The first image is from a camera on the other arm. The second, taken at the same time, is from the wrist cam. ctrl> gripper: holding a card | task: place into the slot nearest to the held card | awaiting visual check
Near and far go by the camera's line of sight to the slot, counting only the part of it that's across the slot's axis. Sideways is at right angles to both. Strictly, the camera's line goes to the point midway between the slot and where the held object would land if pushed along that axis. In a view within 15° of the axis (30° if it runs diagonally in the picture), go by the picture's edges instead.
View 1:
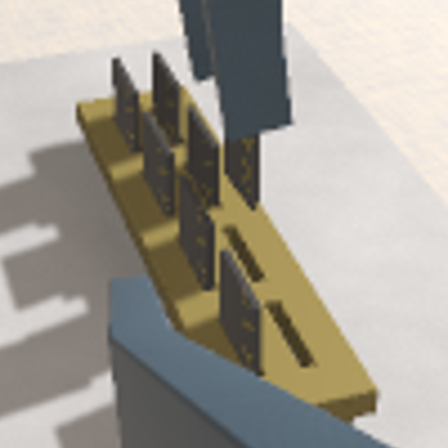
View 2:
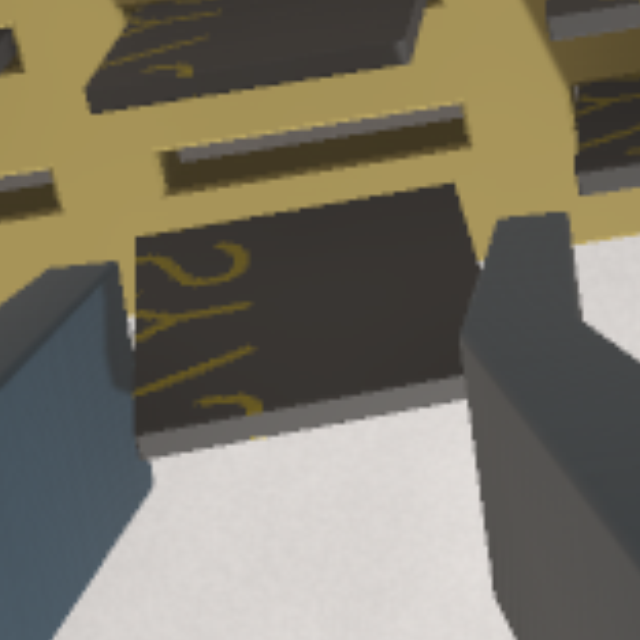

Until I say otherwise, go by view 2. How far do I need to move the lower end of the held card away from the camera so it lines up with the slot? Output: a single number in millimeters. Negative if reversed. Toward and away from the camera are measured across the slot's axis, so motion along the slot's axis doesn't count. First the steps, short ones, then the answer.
View 2: leading end at [298, 220], slot at [312, 148]
View 1: leading end at [240, 190], slot at [242, 252]
Let g be the gap along the axis, d the offset away from view 2's camera, and s the offset to the right in view 2
s ≈ 0.8 mm
In view 2 it looks 5.5 mm out along the axis: 0.35 g + 0.94 d - 0.01 s = 5.5
In view 1 it looks 15.5 mm out along the axis: 0.81 g - 0.1 d + 0.58 s = 15.5
Solving: g = 18.4 mm, d = -1.0 mm
=> +1.0

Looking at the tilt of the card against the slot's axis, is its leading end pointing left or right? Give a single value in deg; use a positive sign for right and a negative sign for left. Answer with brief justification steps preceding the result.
Leading end at [298, 220]
30 mm back along its center line: [324, 398]
If it were straight, that would be at [243, 386]
The difference has a component of 81.1 px right
At about 15.68 px/mm, that's 81.1 / 15.68 = 5.2 mm
Its rear end leans asin(5.2 / 30) = 10° that way, so its leading end points left
=> -10

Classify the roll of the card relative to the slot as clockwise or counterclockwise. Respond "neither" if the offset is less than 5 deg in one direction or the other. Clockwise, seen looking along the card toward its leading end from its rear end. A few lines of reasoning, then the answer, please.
Across its leading end, its midline runs from [138, 248] to [455, 193]
Matched to the slot, that would run from [139, 255] to [454, 186]
So it's rolled about 3° clockwise
=> neither

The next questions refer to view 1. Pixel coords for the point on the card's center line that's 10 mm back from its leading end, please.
[241, 154]

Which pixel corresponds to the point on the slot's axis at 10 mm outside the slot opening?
[242, 220]

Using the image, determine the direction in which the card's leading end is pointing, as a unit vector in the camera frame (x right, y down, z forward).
[-0.01, 0.90, 0.44]

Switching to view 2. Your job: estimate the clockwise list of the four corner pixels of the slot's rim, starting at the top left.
[156, 153], [460, 104], [467, 143], [166, 192]

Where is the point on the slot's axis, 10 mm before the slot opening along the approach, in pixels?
[298, 190]

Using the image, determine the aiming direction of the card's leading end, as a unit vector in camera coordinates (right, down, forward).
[-0.23, -0.36, 0.90]

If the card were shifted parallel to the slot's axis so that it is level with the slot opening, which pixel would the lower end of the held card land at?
[325, 142]

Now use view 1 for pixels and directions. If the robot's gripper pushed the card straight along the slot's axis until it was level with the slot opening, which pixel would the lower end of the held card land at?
[239, 250]
